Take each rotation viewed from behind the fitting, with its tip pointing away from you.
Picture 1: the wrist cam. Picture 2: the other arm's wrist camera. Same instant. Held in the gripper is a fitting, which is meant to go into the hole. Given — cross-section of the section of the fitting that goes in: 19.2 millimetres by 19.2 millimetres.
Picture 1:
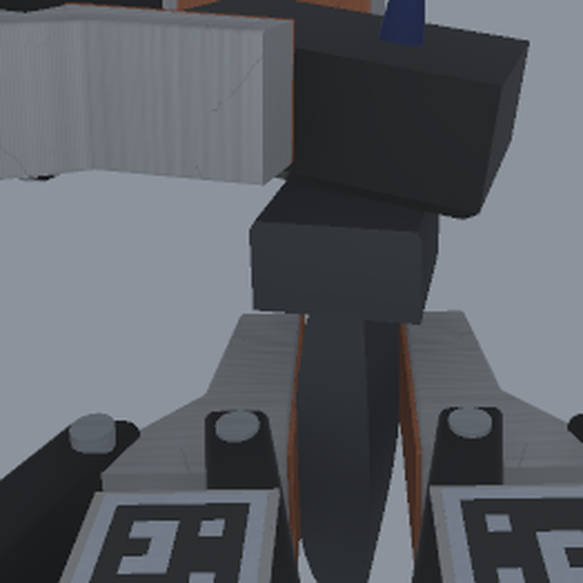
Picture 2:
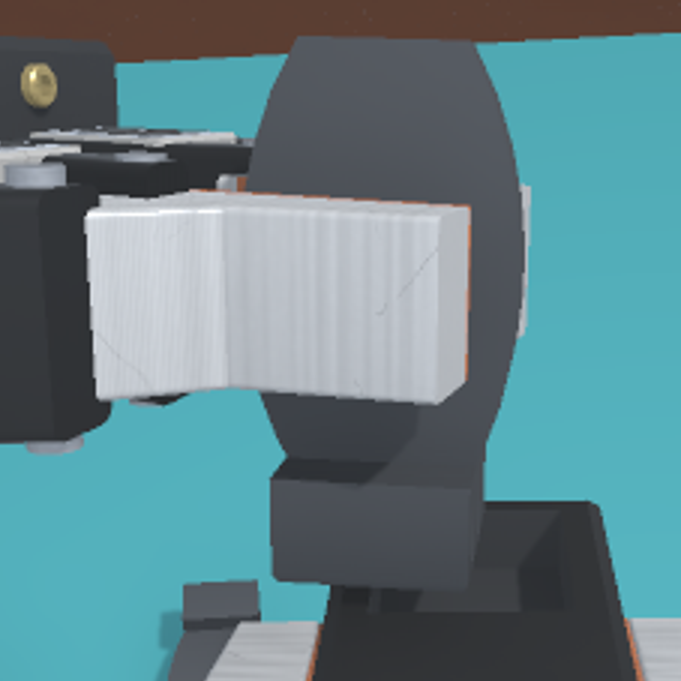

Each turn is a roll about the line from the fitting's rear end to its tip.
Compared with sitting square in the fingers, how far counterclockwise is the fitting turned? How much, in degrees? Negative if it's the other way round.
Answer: +12
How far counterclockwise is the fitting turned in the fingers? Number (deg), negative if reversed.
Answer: +12
